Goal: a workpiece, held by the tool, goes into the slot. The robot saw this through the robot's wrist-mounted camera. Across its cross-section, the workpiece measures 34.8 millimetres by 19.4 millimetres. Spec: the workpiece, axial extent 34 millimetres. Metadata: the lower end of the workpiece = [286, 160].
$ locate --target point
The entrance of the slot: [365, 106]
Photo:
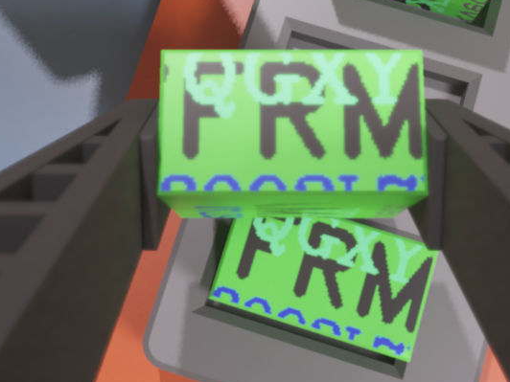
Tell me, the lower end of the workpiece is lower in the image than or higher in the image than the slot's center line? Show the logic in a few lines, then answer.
Lower end at [286, 160], slot at [365, 106]
Gap along the axis ≈ 30.3 mm
Pushed straight in, it lands at [283, 183]
Its miss has a component of 77.3 px toward the bottom of the picture
Scale that way ≈ 4.8 px/mm
Offset = 77.3 / 4.8 = 16.1 mm
So: Lower

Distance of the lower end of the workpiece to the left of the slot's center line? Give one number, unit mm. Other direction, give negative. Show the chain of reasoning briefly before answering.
Lower end at [286, 160], slot at [365, 106]
Gap along the axis ≈ 30.3 mm
Pushed straight in, it lands at [283, 183]
Its miss has a component of 83.3 px to the left
Scale that way ≈ 4.87 px/mm
Offset = 83.3 / 4.87 = 17.1 mm
So: +17.1

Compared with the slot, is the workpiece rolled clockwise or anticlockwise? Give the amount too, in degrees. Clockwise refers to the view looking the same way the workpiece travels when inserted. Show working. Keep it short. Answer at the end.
Across its lower end, its midline runs from [186, 160] to [386, 160]
Matched to the slot, that would run from [191, 131] to [382, 189]
So it's rolled about 17° anticlockwise
So: Anticlockwise, 17°

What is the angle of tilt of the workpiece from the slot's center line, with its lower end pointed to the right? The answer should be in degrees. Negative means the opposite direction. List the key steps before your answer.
Lower end at [286, 160]
30 mm back along its center line: [291, 125]
If it were straight, that would be at [291, 125]
The difference has a component of 0.0 px to the left
At about 7.43 px/mm, that's 0.0 / 7.43 = 0.0 mm
Its upper end leans asin(0.0 / 30) = 0° that way
So: 0
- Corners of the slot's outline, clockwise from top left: [291, 27], [471, 80], [442, 188], [258, 132]
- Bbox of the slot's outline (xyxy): [258, 27, 471, 188]
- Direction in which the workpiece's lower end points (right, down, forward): [0.00, 0.22, 0.97]
